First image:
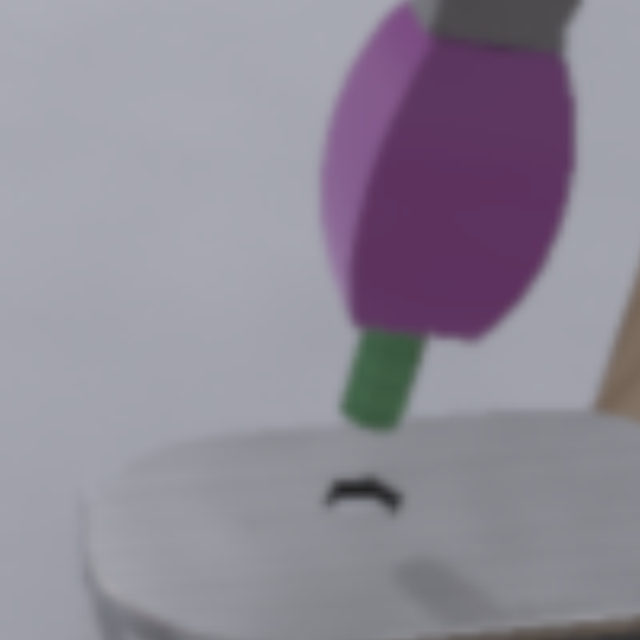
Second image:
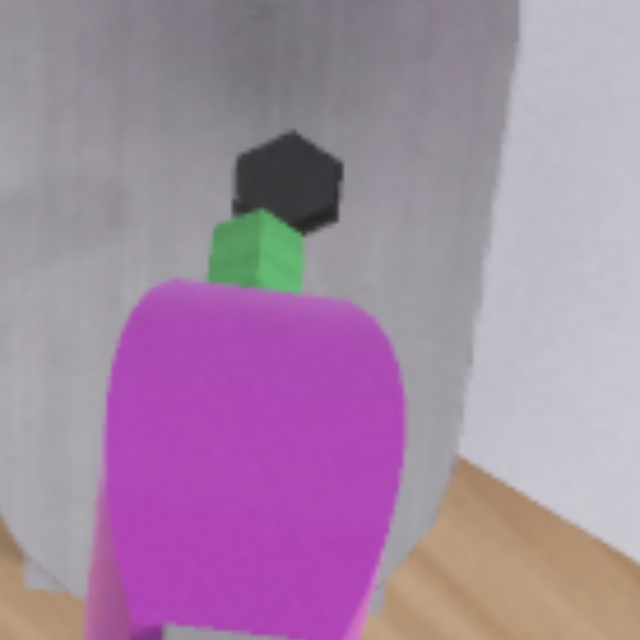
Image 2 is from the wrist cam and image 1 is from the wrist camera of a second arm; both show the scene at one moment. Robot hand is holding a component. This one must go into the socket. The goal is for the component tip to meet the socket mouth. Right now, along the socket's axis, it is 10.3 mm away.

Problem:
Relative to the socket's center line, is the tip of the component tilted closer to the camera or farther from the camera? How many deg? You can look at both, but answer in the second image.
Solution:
closer, 10 degrees
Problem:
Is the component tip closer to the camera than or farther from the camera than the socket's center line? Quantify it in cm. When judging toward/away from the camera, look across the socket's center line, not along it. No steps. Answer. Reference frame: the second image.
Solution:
closer, 0.1 cm
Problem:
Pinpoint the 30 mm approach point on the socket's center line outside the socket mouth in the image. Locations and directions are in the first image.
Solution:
[394, 209]
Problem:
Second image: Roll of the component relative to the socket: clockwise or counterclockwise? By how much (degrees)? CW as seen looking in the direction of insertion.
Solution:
clockwise, 4 degrees
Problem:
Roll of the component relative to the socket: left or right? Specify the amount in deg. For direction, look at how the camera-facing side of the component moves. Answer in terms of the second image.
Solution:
right, 4 degrees
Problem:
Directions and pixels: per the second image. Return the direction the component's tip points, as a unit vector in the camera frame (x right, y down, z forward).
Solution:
[0.09, -0.76, 0.64]
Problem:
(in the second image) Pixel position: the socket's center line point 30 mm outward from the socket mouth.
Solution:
[273, 435]
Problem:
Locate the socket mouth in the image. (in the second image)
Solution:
[287, 189]
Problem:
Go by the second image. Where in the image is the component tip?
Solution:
[255, 250]
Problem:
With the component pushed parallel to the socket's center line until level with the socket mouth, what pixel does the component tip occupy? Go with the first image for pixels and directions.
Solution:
[360, 509]
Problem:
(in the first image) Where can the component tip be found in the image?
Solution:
[370, 416]
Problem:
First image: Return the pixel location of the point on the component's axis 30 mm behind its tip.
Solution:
[463, 105]
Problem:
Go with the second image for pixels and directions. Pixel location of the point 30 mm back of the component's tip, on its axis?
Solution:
[228, 613]
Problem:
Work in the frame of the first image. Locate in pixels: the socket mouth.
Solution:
[363, 499]
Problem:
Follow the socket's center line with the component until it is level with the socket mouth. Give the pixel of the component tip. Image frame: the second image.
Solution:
[261, 177]
